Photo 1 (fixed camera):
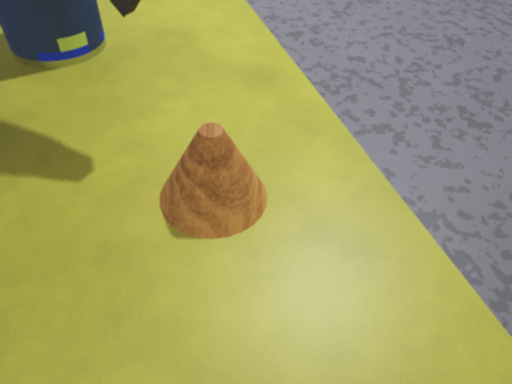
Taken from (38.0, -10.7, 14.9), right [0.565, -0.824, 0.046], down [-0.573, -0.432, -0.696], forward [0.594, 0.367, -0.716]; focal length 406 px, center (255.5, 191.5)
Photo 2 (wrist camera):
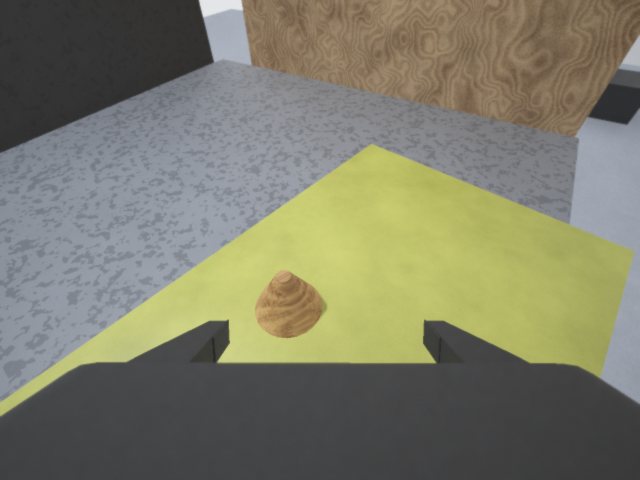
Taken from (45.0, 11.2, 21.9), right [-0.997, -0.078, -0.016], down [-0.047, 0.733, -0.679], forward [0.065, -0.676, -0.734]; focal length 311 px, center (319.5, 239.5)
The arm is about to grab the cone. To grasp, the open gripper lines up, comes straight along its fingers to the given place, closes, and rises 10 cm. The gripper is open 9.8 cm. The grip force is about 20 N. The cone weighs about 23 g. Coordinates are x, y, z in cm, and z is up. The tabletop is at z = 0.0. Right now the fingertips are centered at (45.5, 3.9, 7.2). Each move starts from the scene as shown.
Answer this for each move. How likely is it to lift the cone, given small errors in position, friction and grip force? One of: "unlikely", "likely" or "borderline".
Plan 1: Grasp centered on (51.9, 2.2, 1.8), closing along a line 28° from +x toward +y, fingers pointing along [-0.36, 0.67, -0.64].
unlikely
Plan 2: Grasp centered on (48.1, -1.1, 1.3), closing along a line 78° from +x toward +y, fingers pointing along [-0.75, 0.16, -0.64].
borderline
